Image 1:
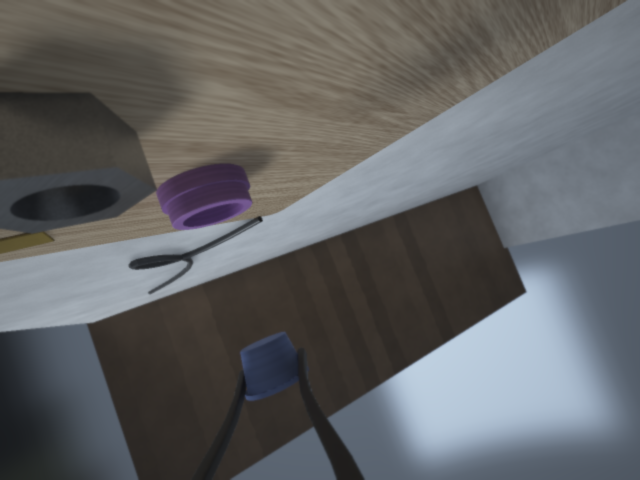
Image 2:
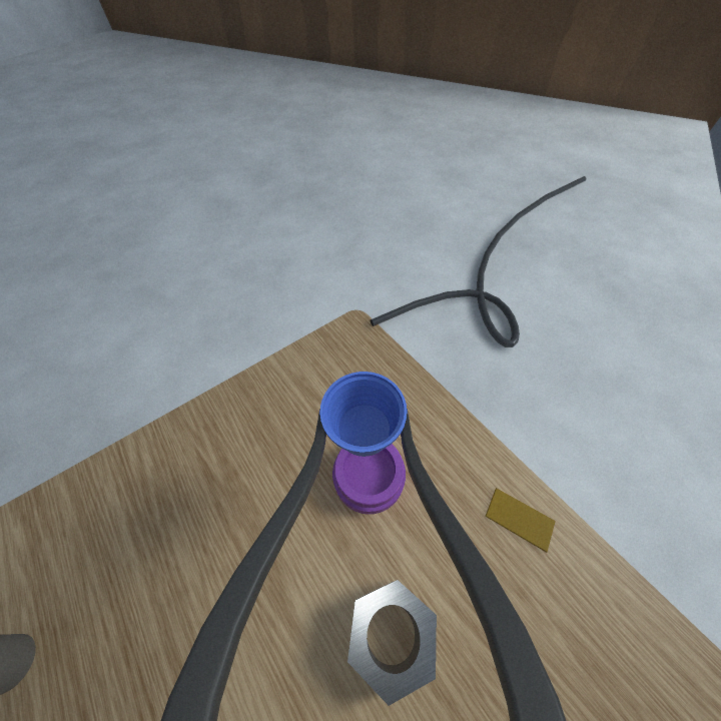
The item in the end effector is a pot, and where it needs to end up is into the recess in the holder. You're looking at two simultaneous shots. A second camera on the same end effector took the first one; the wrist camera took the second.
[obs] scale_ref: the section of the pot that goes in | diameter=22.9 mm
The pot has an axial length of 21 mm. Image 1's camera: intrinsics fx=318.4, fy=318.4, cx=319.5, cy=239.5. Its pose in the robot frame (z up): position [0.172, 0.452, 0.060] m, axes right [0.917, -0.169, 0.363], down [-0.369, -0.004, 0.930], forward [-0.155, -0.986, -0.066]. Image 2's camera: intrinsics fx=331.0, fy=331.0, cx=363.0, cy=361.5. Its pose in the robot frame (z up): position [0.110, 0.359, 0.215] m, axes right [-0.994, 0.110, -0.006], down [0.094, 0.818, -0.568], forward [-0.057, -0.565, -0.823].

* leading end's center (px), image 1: (263, 341)
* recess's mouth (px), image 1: (214, 215)
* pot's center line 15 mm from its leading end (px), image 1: (274, 371)
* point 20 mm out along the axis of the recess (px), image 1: (227, 251)
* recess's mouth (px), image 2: (369, 467)
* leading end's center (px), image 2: (364, 429)
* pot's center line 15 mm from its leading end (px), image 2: (363, 414)
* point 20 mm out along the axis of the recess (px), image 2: (369, 456)
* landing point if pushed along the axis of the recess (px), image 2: (364, 475)
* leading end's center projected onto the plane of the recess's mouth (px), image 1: (215, 212)
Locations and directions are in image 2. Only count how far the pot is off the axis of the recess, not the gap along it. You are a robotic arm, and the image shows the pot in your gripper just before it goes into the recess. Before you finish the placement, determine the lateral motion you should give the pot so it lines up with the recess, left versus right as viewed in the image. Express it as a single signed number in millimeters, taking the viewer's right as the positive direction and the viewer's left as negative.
+3 mm
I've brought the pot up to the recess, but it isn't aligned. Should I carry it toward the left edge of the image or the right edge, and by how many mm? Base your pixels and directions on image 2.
The right edge, 3 mm
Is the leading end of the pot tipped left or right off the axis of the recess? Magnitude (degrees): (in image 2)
1° right
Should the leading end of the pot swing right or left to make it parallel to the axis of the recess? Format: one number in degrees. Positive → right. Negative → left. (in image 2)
-1
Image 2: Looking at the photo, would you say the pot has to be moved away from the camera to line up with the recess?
Yes
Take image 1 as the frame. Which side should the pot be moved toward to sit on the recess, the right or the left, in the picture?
left
